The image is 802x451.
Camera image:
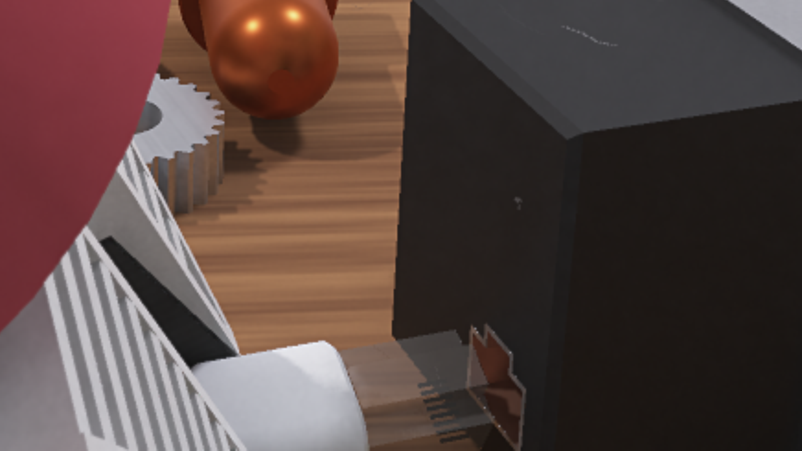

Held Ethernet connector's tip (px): (469, 390)
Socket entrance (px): (495, 389)
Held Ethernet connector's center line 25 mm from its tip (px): (252, 433)
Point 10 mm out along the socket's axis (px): (411, 405)
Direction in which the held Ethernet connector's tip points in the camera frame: [0.93, -0.09, 0.35]
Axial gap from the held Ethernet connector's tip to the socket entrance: 2 mm
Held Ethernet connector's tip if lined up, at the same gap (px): (476, 393)
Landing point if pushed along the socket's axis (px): (488, 387)
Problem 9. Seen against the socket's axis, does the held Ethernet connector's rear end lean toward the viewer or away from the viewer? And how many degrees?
0°
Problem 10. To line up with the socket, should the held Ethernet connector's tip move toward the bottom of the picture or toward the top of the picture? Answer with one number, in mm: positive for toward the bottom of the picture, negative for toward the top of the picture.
0
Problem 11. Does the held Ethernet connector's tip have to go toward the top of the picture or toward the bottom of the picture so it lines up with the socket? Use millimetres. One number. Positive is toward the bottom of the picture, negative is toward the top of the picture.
0
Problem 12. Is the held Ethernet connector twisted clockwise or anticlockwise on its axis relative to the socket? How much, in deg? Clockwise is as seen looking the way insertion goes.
Clockwise, 26°
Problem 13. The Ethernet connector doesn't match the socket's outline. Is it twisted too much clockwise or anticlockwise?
clockwise
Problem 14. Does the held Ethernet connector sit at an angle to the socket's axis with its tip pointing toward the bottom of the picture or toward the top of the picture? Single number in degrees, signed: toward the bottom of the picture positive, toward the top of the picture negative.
0
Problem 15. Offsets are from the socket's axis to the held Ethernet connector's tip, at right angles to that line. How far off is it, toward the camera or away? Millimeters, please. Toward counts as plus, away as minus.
-2 mm
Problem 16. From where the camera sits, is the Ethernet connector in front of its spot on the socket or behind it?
behind
